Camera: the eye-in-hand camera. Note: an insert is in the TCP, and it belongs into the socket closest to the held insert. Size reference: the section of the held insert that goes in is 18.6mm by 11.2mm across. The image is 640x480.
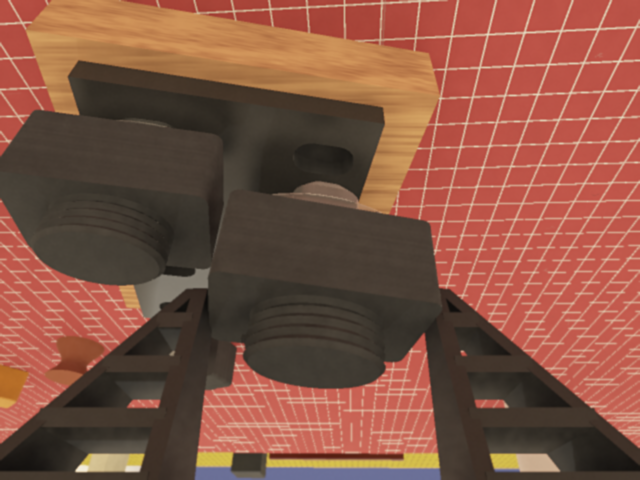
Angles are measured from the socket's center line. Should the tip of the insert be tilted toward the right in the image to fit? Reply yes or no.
no
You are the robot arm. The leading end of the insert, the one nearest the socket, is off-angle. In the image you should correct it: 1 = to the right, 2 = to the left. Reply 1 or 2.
2
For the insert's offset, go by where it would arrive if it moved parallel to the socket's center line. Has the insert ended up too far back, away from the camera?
No
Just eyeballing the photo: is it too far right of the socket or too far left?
It's too far right.
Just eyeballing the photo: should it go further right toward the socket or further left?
It should go further left.
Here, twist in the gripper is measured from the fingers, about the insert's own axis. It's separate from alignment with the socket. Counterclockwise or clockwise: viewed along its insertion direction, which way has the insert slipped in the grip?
It has slipped clockwise in the grip.
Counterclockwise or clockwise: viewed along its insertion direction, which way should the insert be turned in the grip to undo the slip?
It should be turned counterclockwise in the grip.
